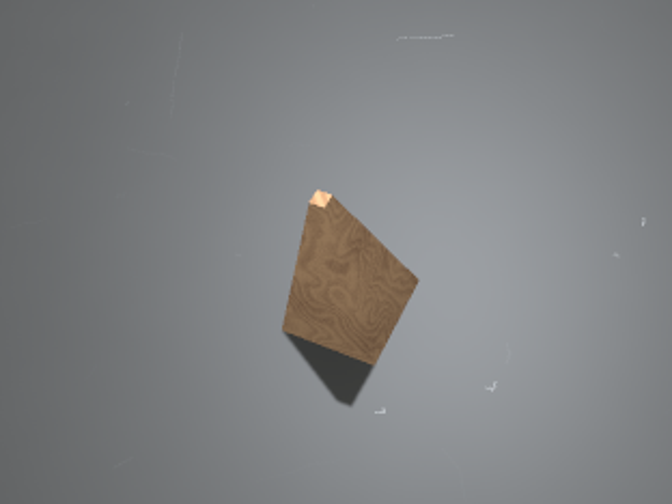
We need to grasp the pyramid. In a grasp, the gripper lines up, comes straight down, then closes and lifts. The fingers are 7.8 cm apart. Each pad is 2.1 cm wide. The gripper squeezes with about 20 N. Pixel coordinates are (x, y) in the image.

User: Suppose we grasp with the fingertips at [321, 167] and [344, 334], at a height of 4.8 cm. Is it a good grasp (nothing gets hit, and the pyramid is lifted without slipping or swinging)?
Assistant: Yes.
